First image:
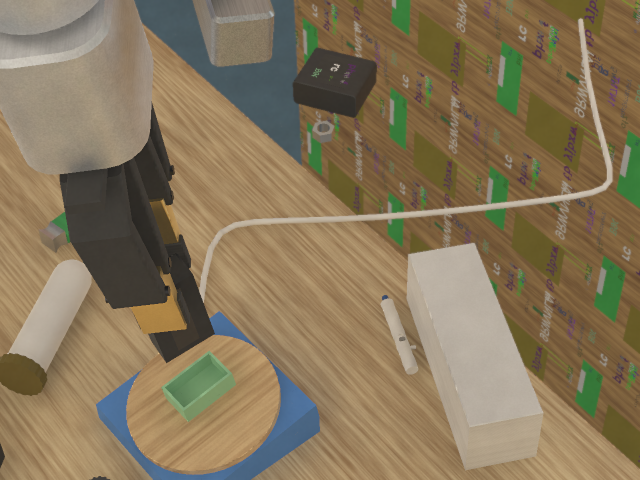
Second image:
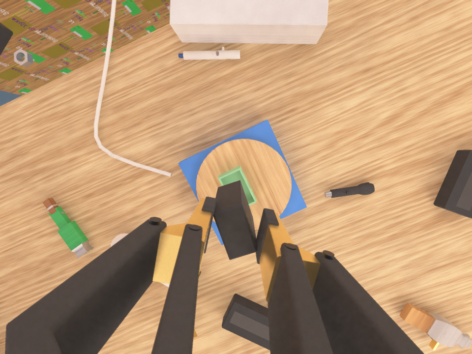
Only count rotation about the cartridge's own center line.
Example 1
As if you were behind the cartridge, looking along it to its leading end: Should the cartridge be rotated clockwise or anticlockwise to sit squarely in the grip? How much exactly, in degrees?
Clockwise, 30°
